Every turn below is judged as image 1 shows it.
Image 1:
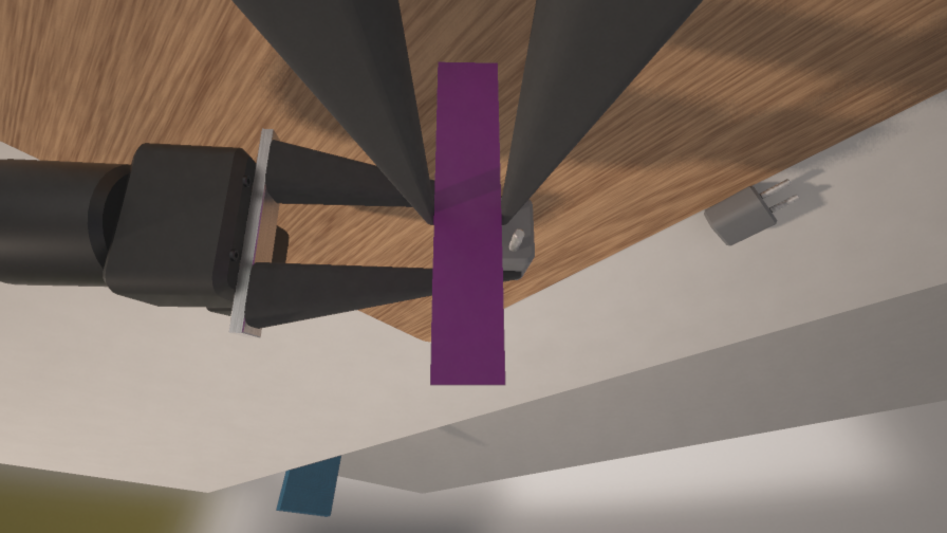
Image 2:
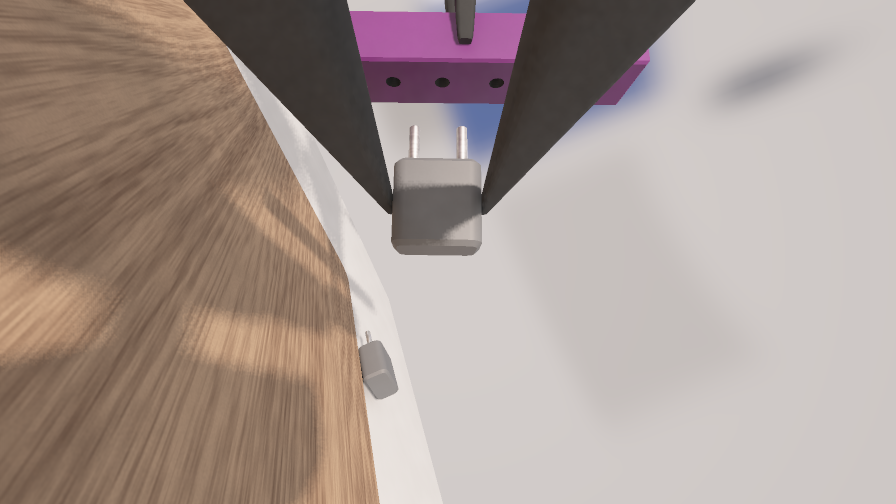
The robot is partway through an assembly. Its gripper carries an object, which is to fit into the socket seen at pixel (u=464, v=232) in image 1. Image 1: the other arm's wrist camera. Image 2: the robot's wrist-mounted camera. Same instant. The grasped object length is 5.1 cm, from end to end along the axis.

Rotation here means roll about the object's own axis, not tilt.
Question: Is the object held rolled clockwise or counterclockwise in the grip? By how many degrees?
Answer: 0 deg
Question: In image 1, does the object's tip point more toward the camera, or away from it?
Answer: toward
